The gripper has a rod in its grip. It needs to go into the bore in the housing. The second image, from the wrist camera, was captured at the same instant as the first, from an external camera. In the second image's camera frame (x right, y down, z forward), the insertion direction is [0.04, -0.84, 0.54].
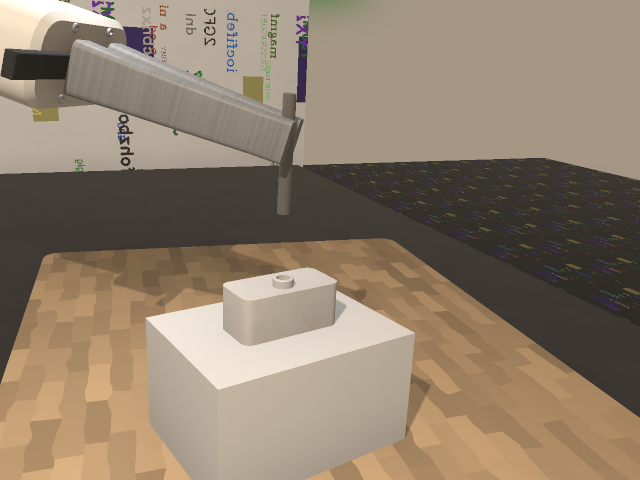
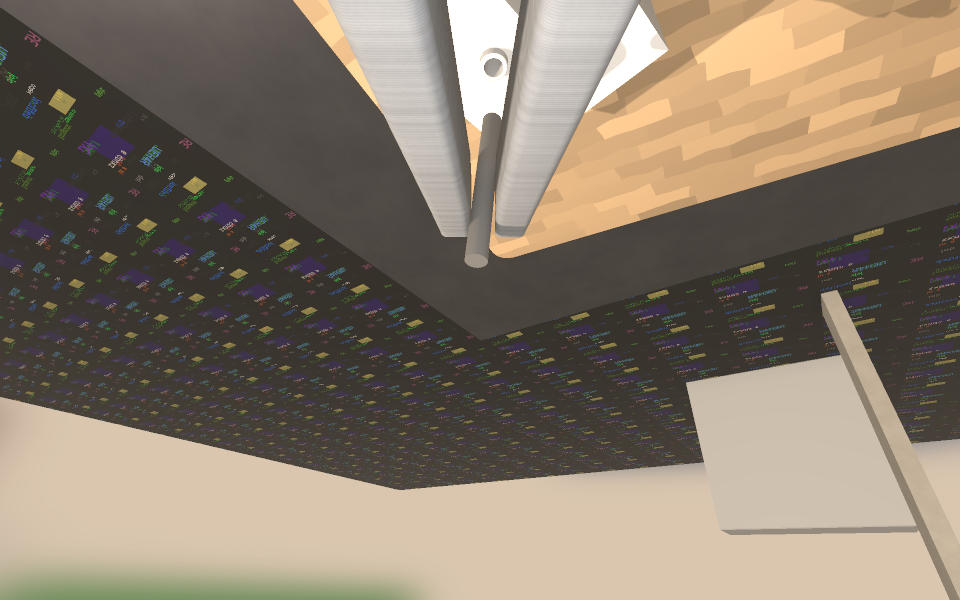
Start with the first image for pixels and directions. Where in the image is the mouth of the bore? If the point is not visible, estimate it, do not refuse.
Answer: [283, 277]
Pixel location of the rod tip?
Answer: [283, 213]
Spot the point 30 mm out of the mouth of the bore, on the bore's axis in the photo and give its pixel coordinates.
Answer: [284, 225]
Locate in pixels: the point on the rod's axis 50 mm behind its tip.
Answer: [288, 120]
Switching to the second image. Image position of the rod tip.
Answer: [492, 120]
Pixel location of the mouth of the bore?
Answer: [493, 67]
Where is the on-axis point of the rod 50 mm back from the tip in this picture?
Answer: [480, 225]
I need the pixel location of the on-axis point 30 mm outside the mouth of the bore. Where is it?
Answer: [492, 112]
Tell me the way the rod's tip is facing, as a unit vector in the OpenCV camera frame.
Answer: [0.09, -0.86, 0.50]
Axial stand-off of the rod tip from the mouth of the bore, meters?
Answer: 0.0369 m
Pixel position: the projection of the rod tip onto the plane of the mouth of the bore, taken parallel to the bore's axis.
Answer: [494, 65]
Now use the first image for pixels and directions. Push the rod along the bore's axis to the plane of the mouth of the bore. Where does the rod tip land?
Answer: [281, 277]
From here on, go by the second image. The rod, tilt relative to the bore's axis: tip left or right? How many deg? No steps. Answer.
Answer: right, 3°
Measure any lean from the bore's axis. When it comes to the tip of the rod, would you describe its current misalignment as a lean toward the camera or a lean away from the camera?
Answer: Toward
